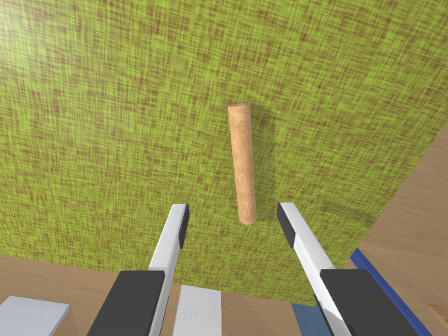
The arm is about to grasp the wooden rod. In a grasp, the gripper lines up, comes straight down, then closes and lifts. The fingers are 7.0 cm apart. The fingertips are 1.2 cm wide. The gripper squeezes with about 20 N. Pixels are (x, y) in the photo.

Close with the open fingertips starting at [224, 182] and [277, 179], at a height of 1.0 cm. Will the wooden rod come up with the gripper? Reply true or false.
true
